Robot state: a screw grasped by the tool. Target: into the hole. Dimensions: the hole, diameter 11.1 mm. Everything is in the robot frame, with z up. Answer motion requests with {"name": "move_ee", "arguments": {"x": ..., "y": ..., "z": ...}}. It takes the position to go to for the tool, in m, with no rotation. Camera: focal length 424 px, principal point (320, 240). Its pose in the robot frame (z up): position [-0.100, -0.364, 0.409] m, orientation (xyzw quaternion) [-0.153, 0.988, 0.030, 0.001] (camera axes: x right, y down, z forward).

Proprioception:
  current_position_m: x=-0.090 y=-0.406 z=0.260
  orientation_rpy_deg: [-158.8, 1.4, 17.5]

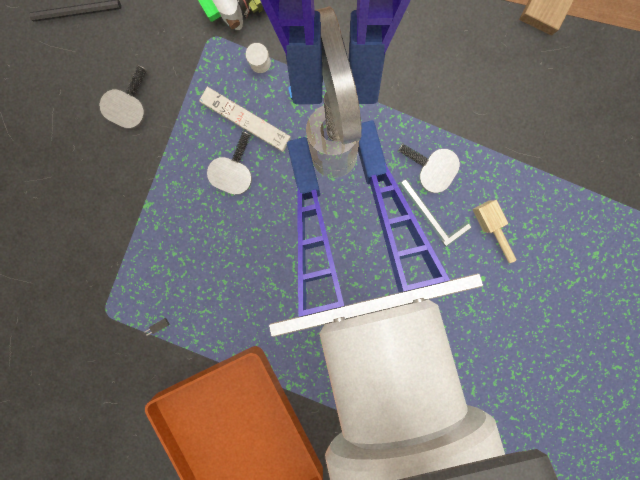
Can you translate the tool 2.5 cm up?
{"name": "move_ee", "arguments": {"x": -0.090, "y": -0.406, "z": 0.285}}
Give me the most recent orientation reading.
[-158.8, 1.4, 17.5]
